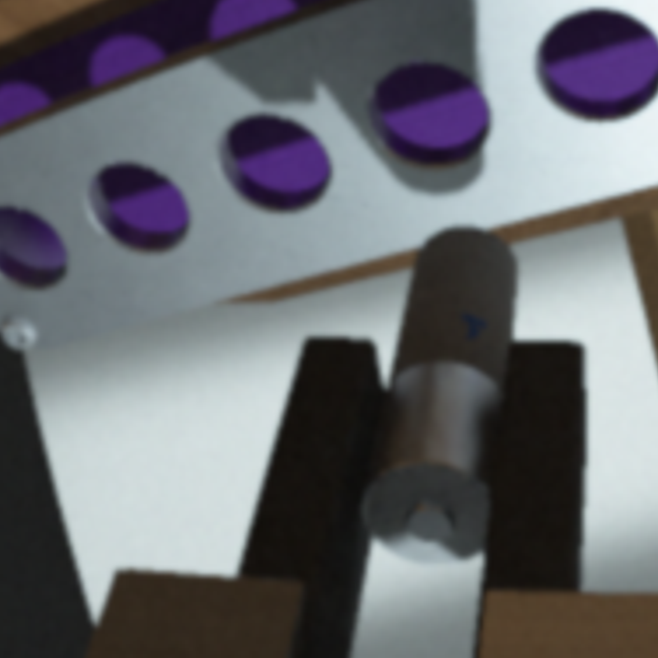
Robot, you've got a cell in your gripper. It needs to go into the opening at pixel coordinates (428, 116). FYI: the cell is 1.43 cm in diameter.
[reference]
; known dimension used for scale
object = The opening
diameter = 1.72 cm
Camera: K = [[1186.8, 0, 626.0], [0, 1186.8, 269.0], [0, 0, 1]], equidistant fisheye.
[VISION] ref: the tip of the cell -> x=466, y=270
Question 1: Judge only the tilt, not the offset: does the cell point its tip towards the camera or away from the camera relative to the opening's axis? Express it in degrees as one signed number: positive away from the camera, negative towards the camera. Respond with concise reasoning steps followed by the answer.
If it were straight, the cell would be seen about 40° from end-on
It's seen about 30° from end-on
Its tail end leans 40 - 30 = 10° towards the camera, so its tip points away from the camera
Answer: 10
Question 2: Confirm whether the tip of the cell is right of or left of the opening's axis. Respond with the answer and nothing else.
right
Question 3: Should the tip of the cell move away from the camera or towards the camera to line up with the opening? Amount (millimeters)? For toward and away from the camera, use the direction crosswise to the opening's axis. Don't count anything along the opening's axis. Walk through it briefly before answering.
Tip at x=466, y=270, opening at x=428, y=116
Gap along the axis ≈ 17.5 mm
Pushed straight in, it lands at x=480, y=194
Its miss has a component of 64.6 px away from the camera
Scale that way ≈ 5.71 px/mm
Offset = 64.6 / 5.71 = 11.3 mm
Answer: 11.3 mm towards
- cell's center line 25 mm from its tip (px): x=450, y=376
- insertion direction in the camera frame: [0.01, -0.63, 0.77]
